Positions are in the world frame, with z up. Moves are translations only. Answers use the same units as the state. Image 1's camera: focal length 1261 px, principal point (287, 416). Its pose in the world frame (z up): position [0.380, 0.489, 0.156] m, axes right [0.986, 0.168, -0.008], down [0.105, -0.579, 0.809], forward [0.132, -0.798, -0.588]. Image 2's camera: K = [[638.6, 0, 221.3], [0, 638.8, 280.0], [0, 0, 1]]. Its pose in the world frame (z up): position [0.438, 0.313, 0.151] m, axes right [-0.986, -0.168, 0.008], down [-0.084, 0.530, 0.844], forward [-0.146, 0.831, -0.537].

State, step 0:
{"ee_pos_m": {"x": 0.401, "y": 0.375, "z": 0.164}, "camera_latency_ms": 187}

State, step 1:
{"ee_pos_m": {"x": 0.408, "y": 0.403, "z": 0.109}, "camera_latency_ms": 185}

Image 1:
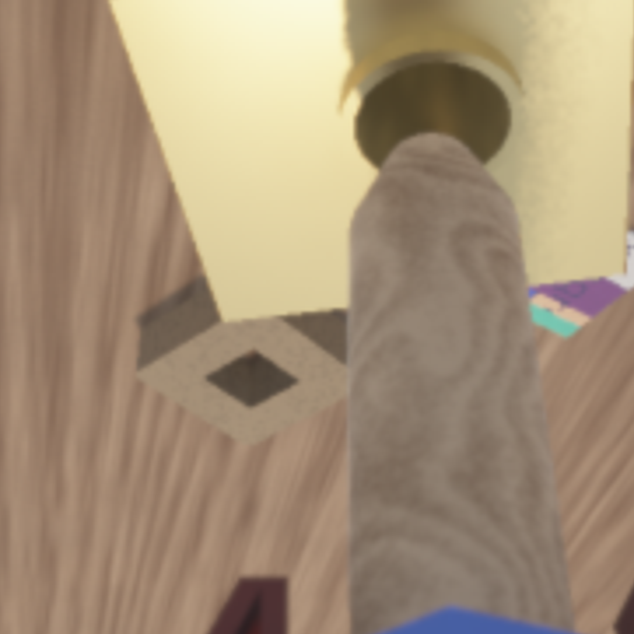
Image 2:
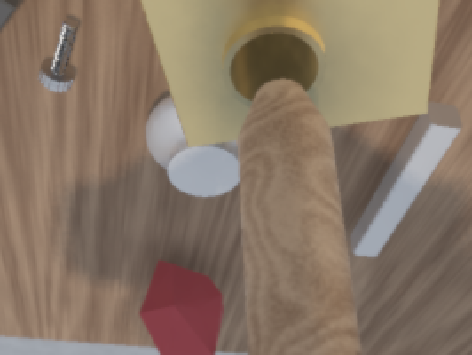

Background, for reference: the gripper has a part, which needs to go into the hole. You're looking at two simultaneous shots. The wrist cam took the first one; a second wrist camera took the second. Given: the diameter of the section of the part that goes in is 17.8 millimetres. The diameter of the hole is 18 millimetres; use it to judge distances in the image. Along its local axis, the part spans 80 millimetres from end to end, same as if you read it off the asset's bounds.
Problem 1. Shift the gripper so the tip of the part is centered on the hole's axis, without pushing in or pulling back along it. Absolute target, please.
{"x": 0.409, "y": 0.403, "z": 0.109}
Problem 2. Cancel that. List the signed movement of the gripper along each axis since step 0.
{"x": 0.007, "y": 0.028, "z": -0.055}
